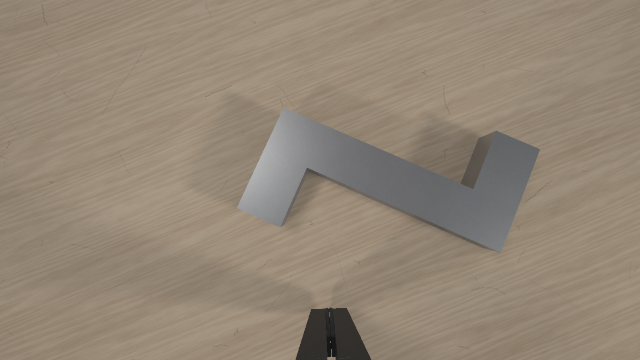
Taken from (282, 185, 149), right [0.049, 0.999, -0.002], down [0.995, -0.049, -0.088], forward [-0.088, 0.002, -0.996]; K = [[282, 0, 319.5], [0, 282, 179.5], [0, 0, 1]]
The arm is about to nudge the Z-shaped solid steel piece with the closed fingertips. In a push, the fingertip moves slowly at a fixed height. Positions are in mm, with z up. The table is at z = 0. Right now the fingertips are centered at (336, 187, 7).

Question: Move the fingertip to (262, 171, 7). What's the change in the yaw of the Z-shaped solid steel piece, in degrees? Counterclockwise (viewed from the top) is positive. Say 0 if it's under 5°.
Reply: -17

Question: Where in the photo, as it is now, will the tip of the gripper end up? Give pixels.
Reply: (290, 167)

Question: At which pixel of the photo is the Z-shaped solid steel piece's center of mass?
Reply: (386, 179)

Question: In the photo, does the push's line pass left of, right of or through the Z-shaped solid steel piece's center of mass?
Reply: Left of it
